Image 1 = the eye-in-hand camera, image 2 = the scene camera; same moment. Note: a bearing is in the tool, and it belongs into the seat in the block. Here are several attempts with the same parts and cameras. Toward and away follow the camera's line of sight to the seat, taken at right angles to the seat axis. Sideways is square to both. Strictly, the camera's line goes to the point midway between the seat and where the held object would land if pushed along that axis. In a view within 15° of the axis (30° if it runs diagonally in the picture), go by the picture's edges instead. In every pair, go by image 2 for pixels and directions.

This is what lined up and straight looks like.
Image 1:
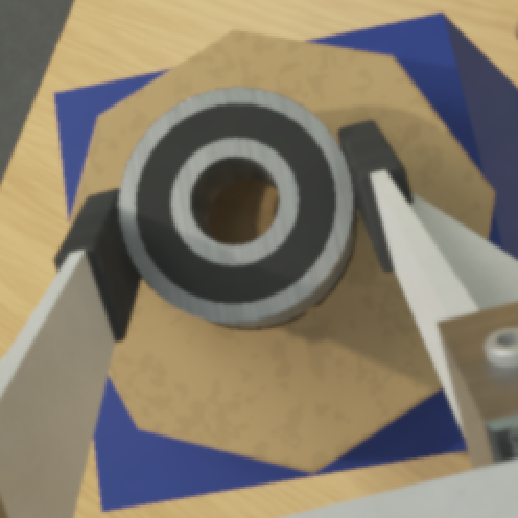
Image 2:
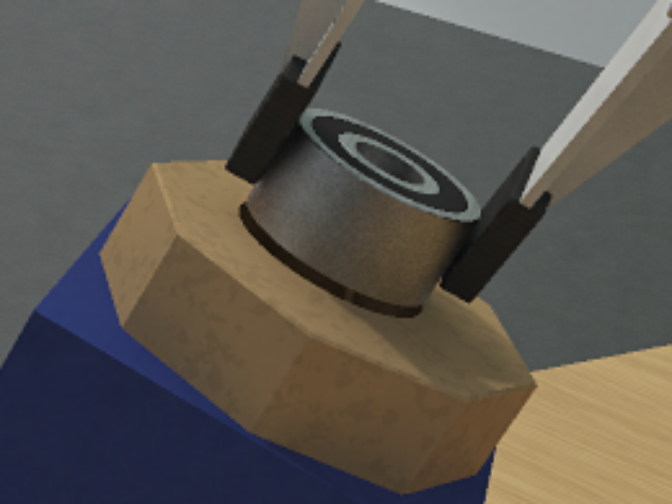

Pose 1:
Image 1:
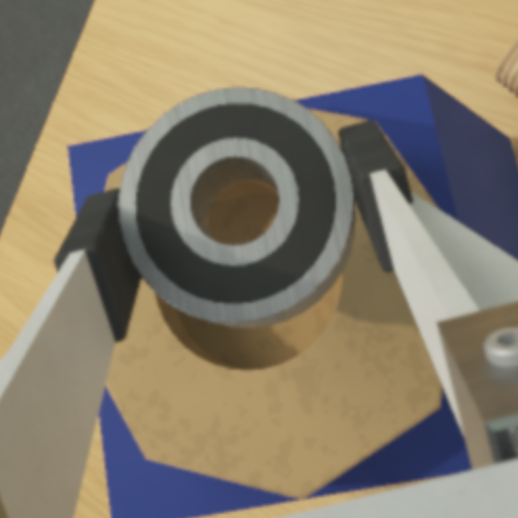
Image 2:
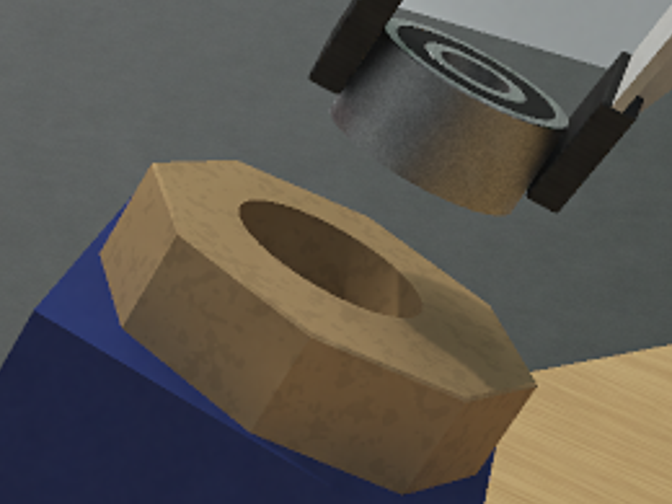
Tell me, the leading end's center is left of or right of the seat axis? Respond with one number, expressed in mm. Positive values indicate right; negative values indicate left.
4.7
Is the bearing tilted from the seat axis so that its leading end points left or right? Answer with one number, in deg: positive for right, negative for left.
0.0
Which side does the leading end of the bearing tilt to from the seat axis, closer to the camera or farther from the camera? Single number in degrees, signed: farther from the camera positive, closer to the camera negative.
0.0
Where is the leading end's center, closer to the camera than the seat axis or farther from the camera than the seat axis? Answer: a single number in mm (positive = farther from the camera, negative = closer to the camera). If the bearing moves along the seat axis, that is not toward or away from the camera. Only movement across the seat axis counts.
7.0
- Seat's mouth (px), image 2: (330, 257)
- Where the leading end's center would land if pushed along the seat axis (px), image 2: (355, 260)

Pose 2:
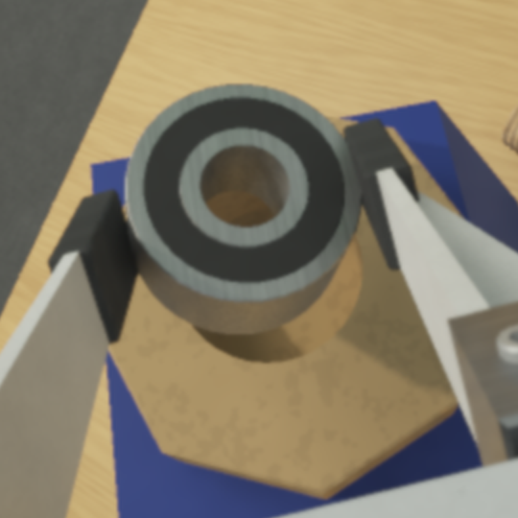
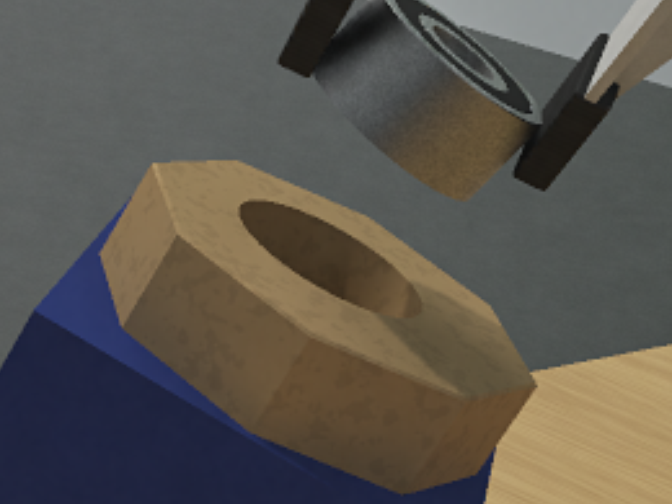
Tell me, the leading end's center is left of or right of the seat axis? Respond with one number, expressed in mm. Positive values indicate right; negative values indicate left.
-3.4
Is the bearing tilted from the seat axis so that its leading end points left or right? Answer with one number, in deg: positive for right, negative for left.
-11.3
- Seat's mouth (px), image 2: (330, 257)
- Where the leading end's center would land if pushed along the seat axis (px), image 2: (315, 249)

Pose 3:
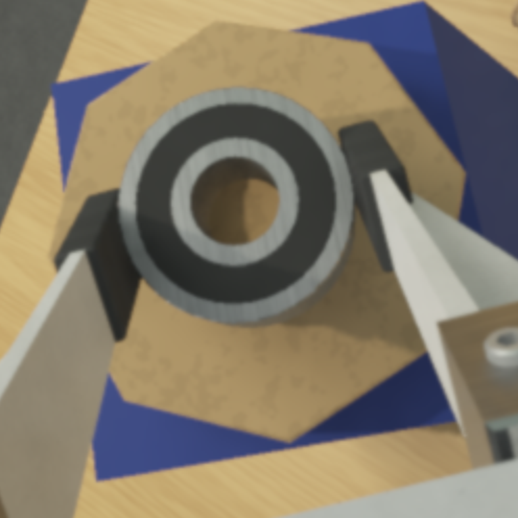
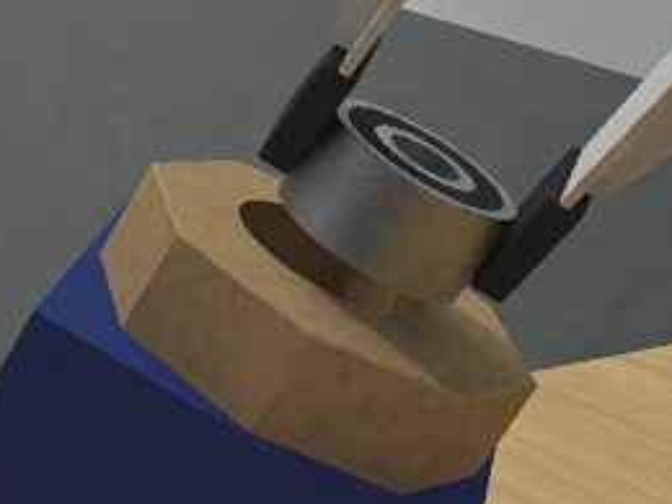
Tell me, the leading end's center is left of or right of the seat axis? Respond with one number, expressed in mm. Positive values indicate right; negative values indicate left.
4.5
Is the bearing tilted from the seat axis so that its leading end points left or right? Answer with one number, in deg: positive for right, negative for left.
-2.5
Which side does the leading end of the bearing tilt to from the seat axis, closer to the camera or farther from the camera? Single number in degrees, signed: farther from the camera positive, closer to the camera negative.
0.1
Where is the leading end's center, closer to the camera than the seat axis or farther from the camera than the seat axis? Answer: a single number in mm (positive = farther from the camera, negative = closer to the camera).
-5.5
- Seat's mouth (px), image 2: (330, 257)
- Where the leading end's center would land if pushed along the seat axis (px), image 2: (345, 275)

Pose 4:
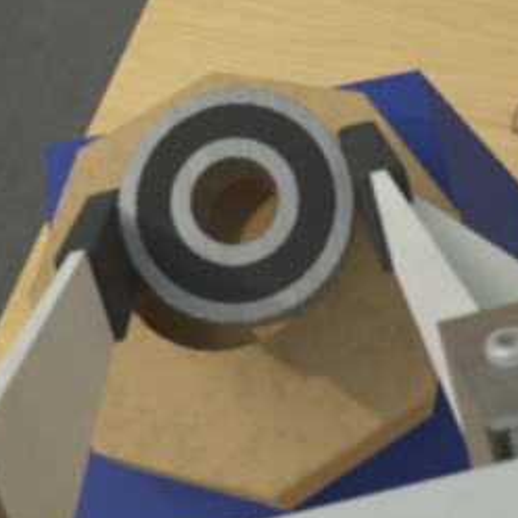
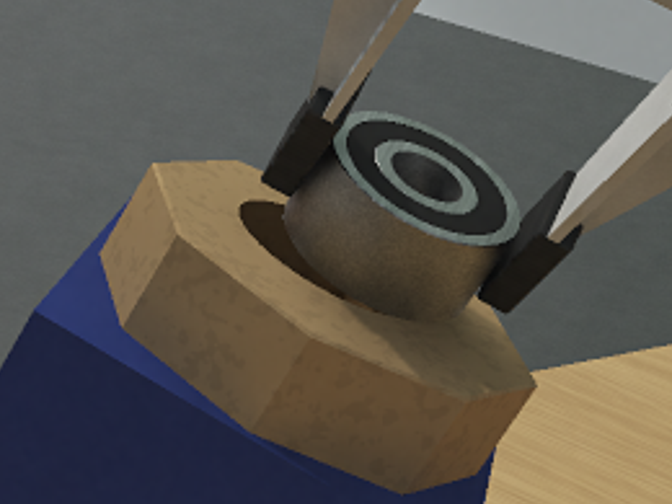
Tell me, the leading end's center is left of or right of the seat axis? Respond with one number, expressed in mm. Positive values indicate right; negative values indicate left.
7.2
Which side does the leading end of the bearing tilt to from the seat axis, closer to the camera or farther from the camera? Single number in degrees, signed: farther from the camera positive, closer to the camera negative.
12.4
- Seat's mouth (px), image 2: (330, 257)
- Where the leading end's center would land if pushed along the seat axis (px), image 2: (363, 272)

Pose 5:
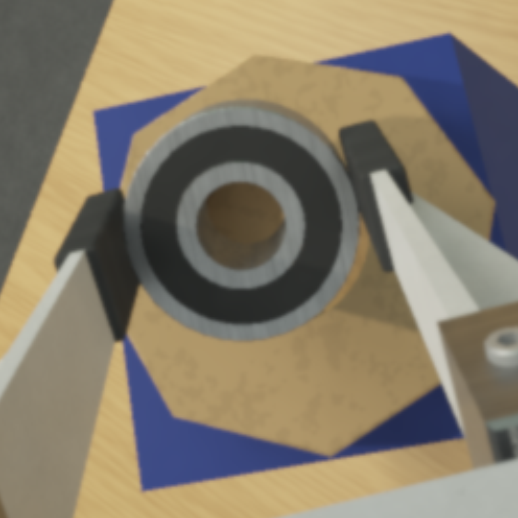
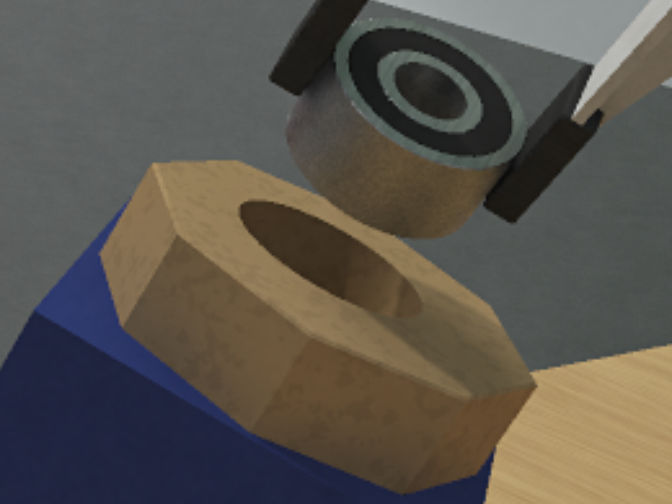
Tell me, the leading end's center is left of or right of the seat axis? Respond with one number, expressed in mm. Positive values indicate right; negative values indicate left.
-1.8
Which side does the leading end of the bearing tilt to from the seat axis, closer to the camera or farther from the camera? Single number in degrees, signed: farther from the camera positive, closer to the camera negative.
20.8
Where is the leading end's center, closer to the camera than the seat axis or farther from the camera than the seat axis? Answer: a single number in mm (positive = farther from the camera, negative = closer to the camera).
2.3
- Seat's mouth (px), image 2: (330, 257)
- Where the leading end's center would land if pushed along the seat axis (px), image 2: (324, 250)
